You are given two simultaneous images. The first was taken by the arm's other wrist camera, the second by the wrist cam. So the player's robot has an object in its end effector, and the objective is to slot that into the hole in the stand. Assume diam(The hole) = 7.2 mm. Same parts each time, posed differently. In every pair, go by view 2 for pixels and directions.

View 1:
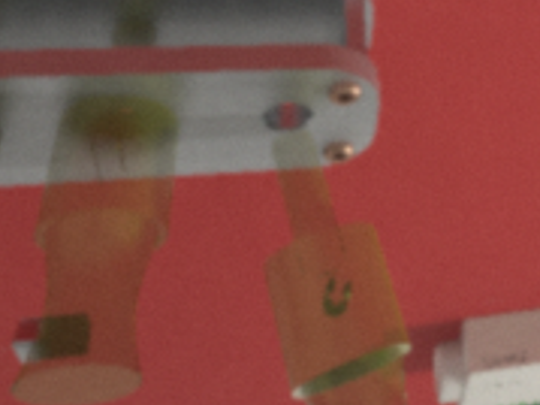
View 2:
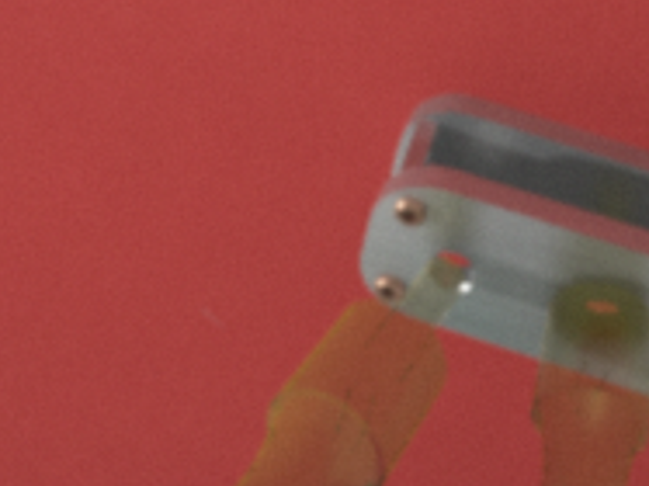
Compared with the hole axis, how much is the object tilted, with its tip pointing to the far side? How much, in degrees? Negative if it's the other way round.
7.5
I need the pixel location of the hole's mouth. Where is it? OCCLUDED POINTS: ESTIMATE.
(450, 271)

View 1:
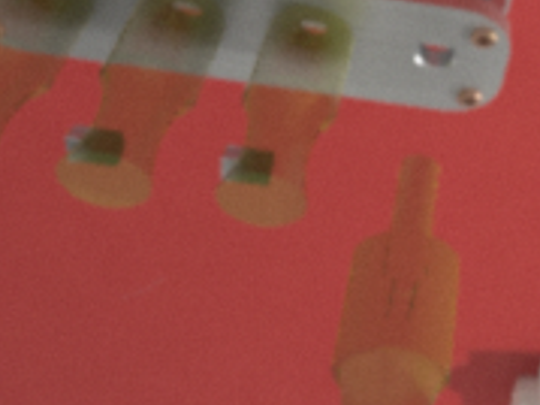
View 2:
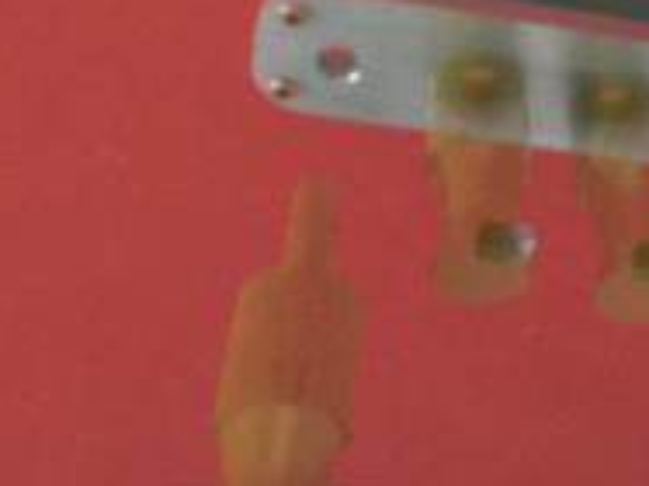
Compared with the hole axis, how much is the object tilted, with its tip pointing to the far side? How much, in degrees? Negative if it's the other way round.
0.0
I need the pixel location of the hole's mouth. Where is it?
(338, 64)

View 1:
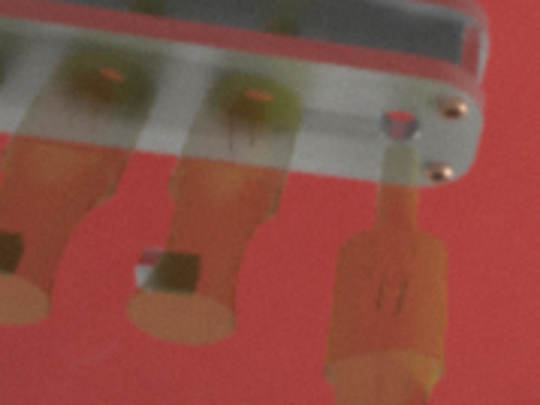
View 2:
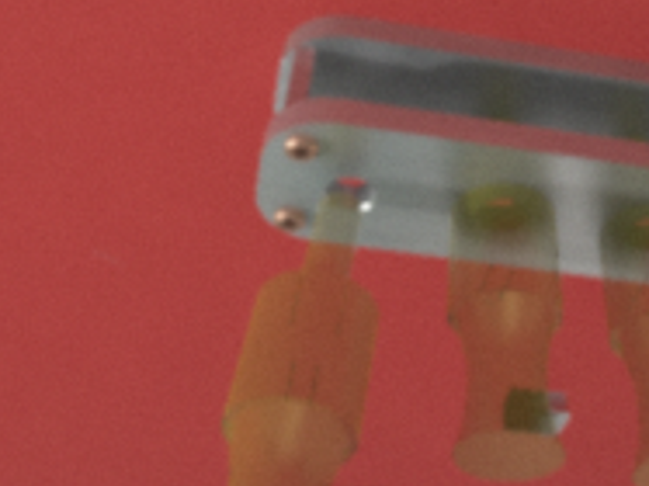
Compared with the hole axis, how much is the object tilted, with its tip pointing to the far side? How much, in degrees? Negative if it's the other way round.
4.2
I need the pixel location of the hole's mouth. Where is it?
(350, 194)

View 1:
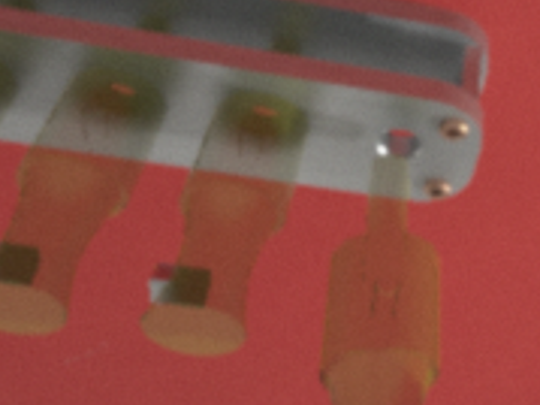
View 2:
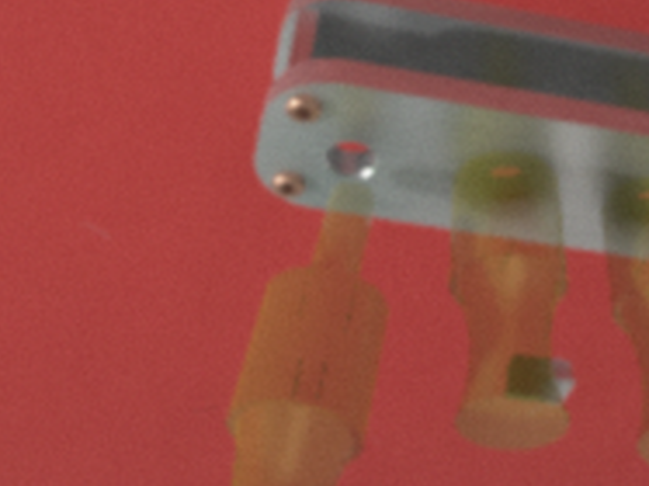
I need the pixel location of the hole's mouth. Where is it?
(350, 160)

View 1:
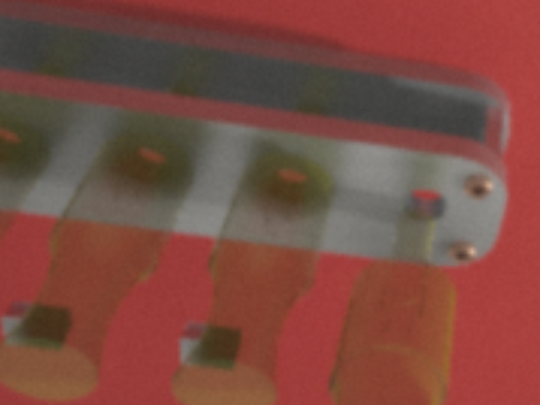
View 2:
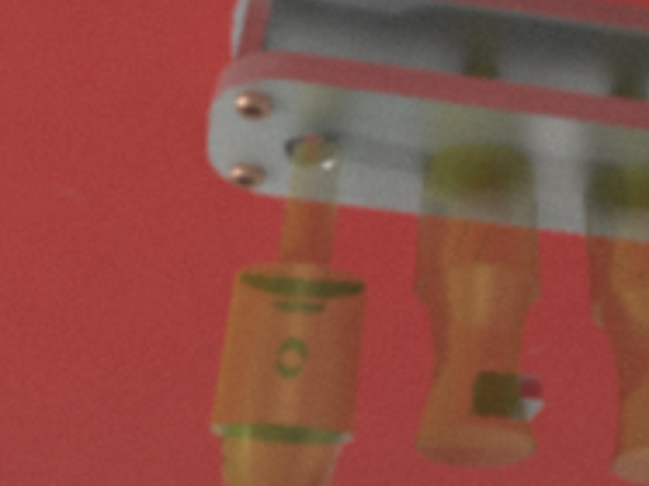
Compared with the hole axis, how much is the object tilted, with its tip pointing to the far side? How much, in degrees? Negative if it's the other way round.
-11.0
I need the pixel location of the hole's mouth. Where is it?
(310, 152)

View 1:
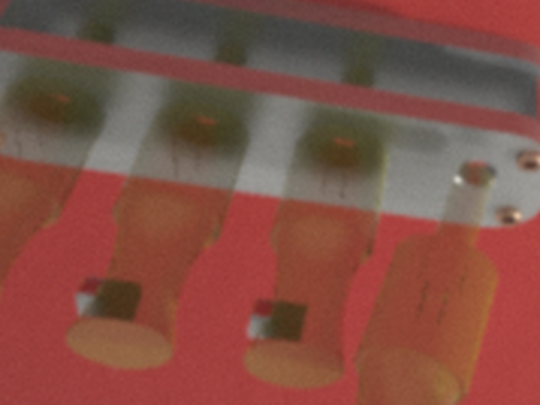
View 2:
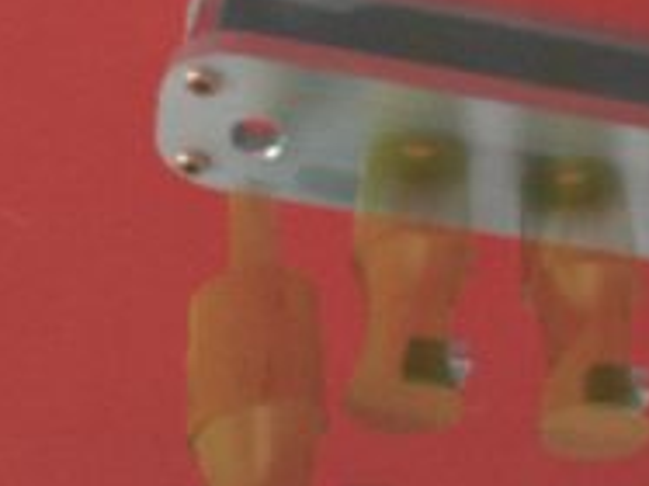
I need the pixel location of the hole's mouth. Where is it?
(255, 137)
